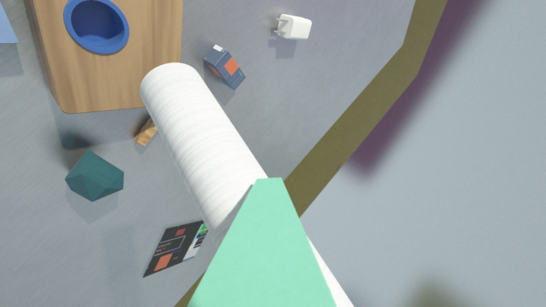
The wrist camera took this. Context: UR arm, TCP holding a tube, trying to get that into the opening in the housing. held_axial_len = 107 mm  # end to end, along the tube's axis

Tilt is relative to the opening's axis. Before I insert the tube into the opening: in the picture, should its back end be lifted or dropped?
Lifted
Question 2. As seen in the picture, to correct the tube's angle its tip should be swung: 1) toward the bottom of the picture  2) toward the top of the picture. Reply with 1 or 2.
1
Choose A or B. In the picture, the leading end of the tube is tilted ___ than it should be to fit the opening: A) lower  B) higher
B
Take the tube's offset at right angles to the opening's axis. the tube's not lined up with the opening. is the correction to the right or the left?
to the right
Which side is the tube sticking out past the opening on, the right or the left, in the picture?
left
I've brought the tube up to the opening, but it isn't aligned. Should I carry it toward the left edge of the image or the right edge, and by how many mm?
The right edge, 2.6 mm
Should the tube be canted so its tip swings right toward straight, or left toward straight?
Left
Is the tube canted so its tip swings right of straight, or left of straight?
Right
